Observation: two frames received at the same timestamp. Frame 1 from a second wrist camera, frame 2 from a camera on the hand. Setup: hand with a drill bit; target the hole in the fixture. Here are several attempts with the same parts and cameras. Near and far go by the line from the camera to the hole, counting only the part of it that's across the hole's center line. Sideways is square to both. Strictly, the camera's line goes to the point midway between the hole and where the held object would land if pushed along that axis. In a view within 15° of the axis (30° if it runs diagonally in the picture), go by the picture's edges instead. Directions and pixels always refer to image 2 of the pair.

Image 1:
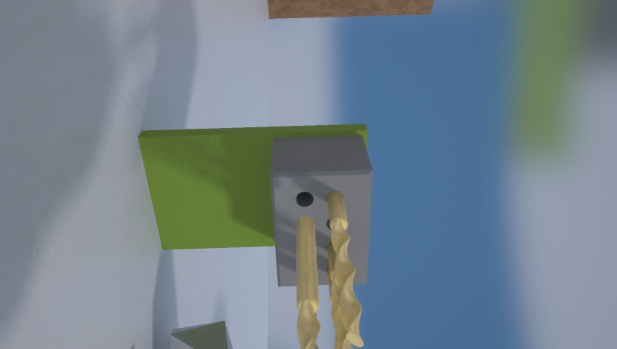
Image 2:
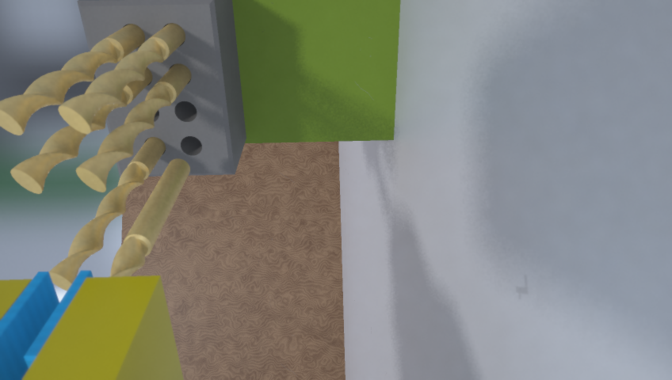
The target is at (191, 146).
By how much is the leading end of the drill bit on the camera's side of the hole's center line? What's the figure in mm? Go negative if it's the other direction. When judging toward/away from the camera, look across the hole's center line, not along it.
0.0
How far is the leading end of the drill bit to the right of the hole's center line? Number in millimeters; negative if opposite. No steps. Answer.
0.0
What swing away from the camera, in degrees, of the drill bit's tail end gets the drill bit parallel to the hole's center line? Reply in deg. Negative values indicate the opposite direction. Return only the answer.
0.0
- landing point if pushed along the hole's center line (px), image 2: (191, 146)
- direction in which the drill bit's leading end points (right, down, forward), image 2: [-0.03, -0.48, 0.88]

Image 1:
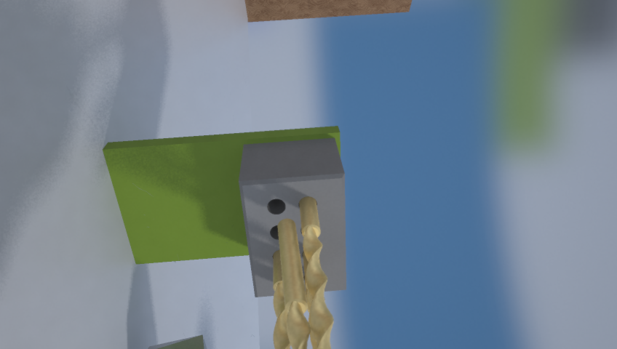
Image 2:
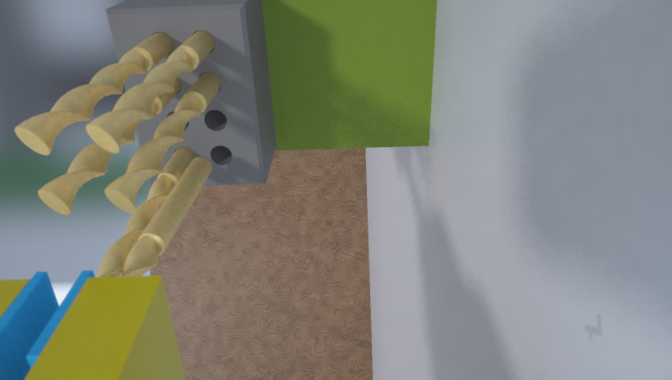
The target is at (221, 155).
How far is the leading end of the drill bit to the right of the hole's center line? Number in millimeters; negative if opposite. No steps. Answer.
-3.1
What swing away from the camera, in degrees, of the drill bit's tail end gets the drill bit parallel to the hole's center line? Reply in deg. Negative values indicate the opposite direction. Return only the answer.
-1.5
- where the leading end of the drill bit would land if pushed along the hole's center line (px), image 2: (209, 151)
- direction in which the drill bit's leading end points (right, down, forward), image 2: [0.05, -0.49, 0.87]

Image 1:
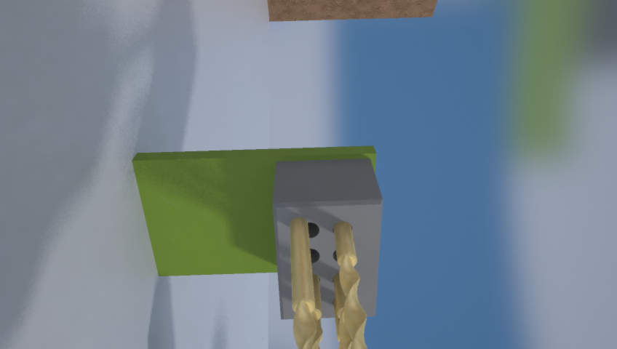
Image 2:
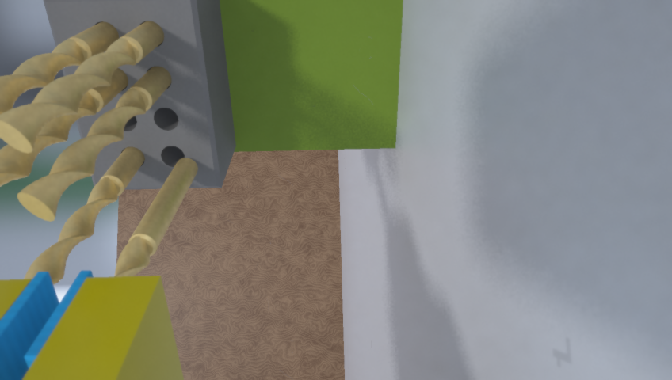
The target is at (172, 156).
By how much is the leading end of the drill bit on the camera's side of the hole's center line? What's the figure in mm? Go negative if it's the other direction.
-0.5
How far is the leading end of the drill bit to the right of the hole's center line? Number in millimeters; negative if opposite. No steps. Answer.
4.2
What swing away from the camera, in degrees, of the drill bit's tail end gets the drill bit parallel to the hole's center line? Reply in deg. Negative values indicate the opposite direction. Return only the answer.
-1.1
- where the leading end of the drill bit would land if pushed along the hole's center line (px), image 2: (187, 166)
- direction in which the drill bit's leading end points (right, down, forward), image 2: [0.00, -0.48, 0.87]

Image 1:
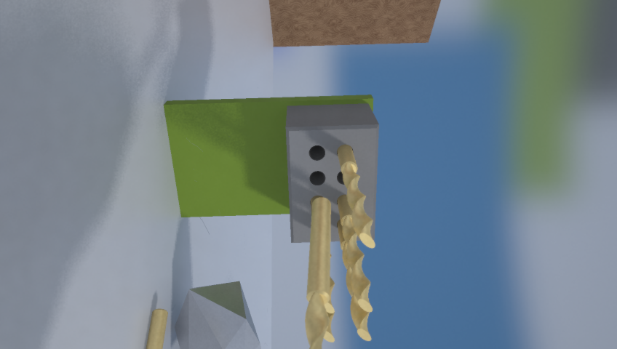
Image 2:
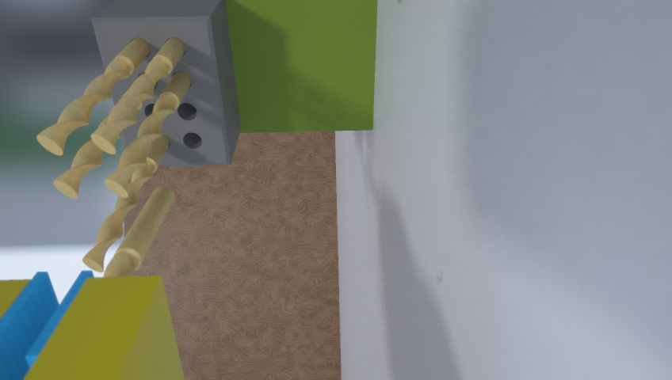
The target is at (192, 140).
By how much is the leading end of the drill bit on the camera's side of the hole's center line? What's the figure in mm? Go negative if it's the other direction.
1.9
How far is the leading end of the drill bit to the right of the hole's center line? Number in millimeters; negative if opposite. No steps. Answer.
-1.0
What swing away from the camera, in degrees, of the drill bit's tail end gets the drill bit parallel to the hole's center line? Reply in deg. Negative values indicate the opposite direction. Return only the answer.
12.3
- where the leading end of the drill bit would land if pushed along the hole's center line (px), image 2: (191, 134)
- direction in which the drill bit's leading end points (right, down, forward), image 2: [-0.10, -0.36, 0.93]

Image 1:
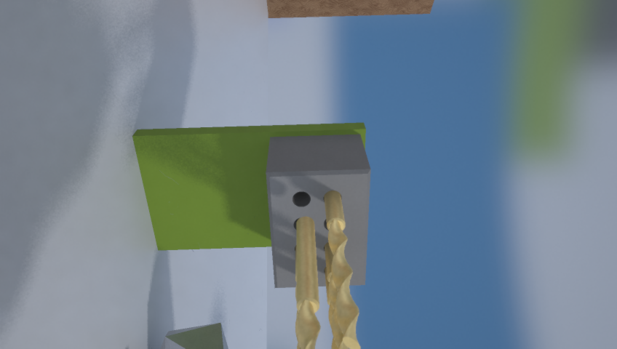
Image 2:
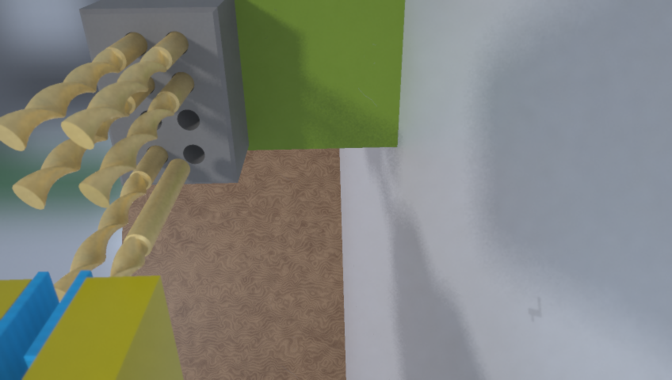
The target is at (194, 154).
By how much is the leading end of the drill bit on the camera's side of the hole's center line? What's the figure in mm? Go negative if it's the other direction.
0.7
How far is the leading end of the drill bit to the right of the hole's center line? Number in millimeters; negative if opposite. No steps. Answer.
-1.6
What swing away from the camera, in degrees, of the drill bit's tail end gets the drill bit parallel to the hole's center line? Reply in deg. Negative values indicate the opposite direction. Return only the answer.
0.0
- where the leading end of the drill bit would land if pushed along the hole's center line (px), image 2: (189, 149)
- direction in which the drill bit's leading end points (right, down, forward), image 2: [-0.03, -0.48, 0.88]

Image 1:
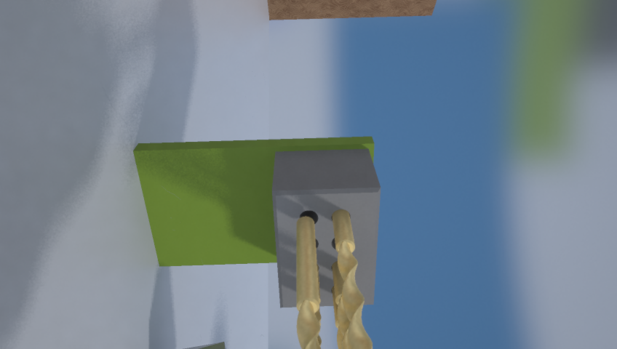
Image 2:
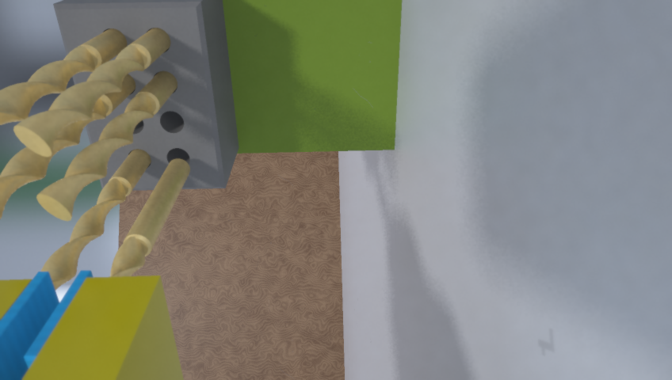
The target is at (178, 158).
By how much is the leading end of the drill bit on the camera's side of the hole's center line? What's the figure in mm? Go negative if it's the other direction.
-0.1
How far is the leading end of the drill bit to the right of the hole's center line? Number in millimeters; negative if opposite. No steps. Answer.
1.3
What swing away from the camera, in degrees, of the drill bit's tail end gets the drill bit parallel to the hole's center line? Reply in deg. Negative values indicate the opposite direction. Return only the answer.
0.0
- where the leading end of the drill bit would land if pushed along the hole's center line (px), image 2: (183, 161)
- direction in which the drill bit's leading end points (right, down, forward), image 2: [-0.03, -0.48, 0.88]
